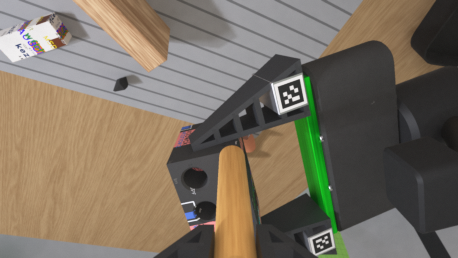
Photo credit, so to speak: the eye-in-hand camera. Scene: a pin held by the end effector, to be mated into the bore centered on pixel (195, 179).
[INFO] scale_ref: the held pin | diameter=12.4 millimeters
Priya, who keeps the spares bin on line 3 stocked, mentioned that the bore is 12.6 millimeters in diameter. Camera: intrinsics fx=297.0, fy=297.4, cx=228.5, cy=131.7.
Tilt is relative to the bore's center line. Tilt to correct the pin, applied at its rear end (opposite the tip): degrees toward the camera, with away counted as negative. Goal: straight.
-2°
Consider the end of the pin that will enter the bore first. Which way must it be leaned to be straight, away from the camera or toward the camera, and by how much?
Toward the camera, 2°
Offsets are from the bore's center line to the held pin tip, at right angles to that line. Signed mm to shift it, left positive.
17 mm
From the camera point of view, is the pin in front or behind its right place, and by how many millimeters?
In front, 17 mm
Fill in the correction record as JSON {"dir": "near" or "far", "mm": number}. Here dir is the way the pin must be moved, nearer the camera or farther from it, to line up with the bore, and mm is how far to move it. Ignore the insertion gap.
{"dir": "far", "mm": 17}
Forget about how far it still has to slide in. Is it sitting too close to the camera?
Yes
